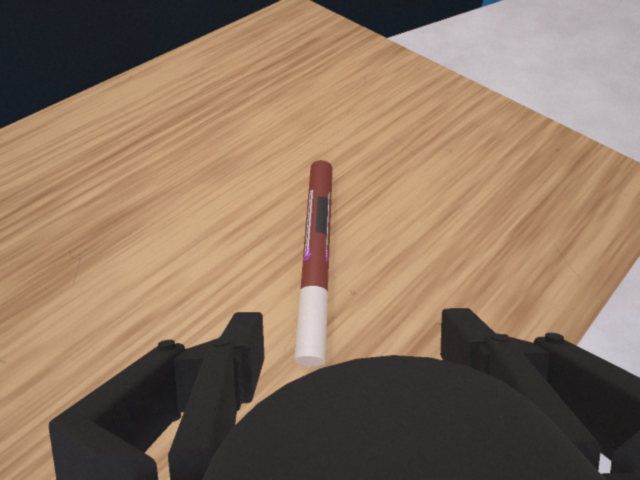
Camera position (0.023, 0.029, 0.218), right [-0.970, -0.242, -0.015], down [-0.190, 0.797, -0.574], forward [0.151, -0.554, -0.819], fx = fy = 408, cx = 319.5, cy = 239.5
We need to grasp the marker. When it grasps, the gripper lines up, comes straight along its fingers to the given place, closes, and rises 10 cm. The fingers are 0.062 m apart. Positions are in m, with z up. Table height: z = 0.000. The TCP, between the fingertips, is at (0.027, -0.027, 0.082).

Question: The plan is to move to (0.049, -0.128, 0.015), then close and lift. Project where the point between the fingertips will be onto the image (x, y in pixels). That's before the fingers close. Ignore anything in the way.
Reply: (344, 218)

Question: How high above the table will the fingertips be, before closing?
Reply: 0.015 m

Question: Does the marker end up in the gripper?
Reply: Yes.
